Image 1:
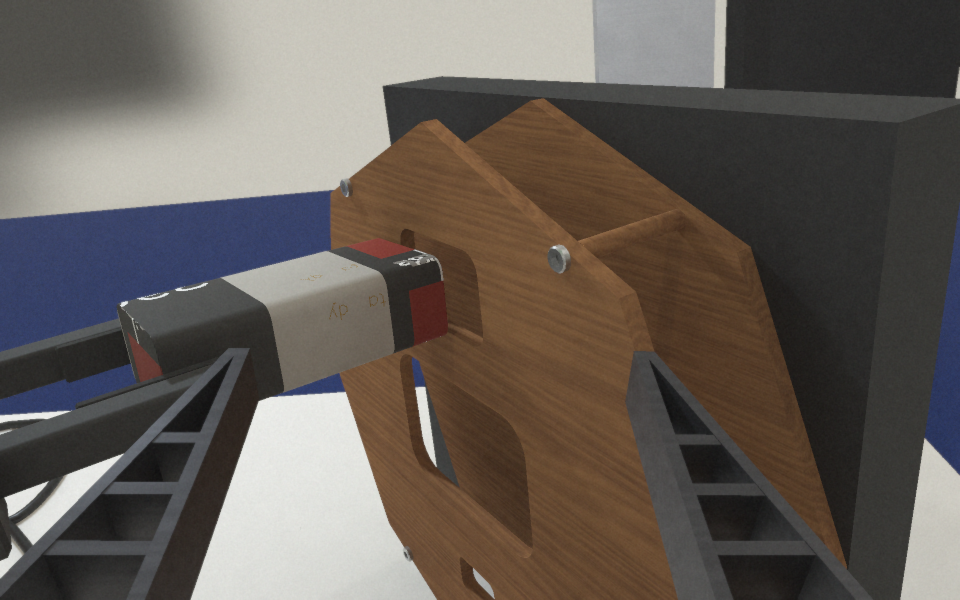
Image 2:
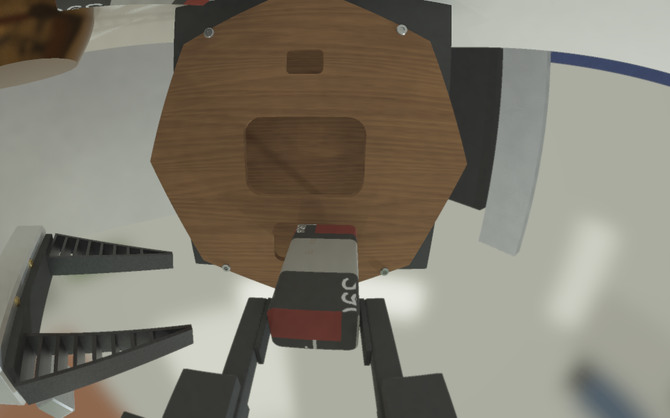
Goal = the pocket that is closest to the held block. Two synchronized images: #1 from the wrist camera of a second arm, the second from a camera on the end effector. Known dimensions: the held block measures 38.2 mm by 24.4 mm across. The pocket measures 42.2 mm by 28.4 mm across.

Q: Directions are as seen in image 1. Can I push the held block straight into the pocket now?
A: No. Tilt the held block's back end 4° further from the camera, pivoting on its tip. Move the held block 2.8 mm toward the bottom of the picture and 13.6 mm nearer to the camera. Then push it straight in.
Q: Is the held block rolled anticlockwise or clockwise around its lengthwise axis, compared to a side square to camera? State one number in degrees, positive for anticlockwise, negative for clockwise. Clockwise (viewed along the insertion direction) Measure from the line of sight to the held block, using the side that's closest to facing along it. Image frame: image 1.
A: -21
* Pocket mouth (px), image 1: [439, 285]
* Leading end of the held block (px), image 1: [409, 284]
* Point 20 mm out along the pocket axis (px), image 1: [377, 305]
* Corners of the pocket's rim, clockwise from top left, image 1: [398, 225], [474, 254], [485, 352], [410, 310]
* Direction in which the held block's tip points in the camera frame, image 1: [0.79, -0.26, 0.55]
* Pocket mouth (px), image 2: [305, 243]
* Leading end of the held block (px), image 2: [326, 241]
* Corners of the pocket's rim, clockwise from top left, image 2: [271, 222], [338, 223], [336, 262], [274, 260]
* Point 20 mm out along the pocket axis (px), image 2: [302, 258]
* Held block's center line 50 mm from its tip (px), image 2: [319, 291]
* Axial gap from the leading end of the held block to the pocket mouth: 2.6 mm
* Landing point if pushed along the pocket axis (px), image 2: [326, 239]
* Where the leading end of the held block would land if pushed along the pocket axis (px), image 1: [417, 282]
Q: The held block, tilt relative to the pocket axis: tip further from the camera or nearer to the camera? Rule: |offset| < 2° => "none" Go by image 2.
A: Nearer
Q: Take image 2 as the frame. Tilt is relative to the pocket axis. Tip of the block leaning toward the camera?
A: Yes
